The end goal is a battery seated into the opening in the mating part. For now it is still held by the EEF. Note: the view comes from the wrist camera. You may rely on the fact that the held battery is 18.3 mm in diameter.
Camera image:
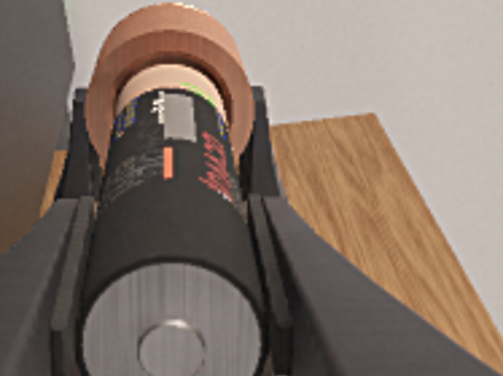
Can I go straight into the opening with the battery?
Yes. It's lined up and straight, so guide it straight in.

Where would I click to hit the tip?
(169, 116)

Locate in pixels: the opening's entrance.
(169, 112)

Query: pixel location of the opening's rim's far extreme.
(170, 165)

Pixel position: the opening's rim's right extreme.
(226, 111)

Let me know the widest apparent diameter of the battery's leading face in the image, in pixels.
108 px

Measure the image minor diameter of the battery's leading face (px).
102 px

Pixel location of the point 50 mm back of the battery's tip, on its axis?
(170, 264)

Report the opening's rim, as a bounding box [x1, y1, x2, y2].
[112, 57, 226, 165]

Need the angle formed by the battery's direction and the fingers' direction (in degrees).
0°

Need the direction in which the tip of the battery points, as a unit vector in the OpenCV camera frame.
[-0.01, -0.22, 0.98]

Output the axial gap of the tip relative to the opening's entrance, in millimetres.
2.0 mm

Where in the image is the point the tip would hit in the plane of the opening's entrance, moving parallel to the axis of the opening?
(169, 112)
